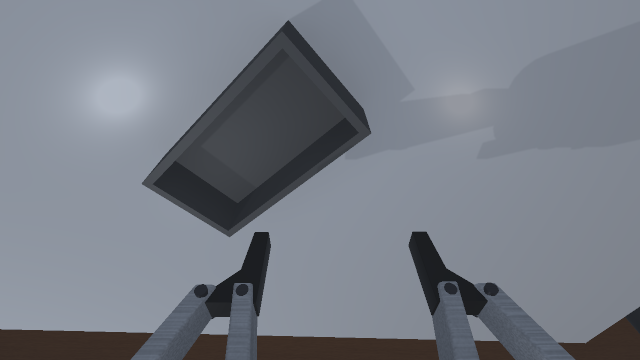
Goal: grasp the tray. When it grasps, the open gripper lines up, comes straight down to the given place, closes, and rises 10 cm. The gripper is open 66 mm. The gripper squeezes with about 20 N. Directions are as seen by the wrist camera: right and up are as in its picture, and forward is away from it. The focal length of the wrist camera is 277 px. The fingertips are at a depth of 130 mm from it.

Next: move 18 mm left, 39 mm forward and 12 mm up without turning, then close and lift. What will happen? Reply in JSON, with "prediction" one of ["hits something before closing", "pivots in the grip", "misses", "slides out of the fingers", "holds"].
{"prediction": "hits something before closing"}

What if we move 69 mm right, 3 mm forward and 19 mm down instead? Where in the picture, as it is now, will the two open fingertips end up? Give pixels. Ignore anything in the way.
(415, 276) and (551, 275)

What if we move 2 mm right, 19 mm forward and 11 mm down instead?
(280, 253) and (402, 252)

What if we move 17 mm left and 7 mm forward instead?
(237, 236) and (370, 236)

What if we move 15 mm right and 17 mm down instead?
(302, 275) and (443, 274)
